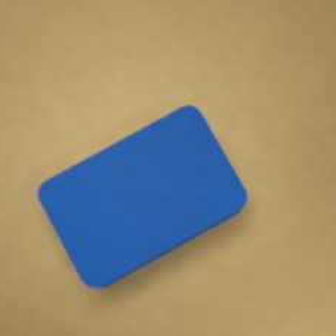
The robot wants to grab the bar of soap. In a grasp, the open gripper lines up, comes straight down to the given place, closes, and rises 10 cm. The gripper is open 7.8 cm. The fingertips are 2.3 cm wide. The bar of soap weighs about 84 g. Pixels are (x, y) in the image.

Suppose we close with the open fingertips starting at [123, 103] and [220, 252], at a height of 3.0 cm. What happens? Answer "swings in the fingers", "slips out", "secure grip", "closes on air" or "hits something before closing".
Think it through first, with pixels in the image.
Way in: clear.
Between the pads: nothing. They close 0.6 cm short of it.
Answer: closes on air
